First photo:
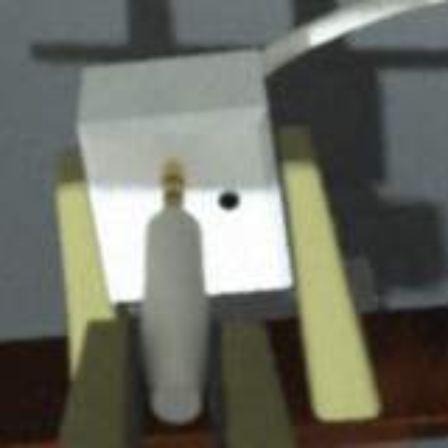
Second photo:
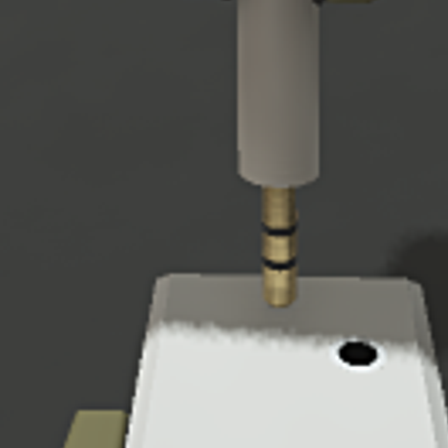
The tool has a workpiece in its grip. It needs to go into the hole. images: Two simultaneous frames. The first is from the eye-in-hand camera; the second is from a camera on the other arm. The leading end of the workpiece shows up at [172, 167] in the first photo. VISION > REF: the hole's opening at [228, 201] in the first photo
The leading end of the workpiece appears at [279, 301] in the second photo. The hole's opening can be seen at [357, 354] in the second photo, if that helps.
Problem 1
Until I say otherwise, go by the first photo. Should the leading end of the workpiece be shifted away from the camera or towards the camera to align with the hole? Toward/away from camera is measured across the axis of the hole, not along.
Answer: away

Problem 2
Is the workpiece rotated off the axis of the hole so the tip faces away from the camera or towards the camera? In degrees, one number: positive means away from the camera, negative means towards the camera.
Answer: 3.0

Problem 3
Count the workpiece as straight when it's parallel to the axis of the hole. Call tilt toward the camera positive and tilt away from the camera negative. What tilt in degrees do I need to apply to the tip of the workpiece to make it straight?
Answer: +3.0°
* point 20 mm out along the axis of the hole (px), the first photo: [238, 308]
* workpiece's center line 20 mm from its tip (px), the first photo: [174, 265]
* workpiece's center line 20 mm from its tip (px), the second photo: [278, 112]
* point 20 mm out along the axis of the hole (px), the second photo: [357, 157]
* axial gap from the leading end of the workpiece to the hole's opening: 0.5 mm
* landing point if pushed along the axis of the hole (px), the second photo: [279, 306]
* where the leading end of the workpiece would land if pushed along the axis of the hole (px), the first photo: [172, 165]
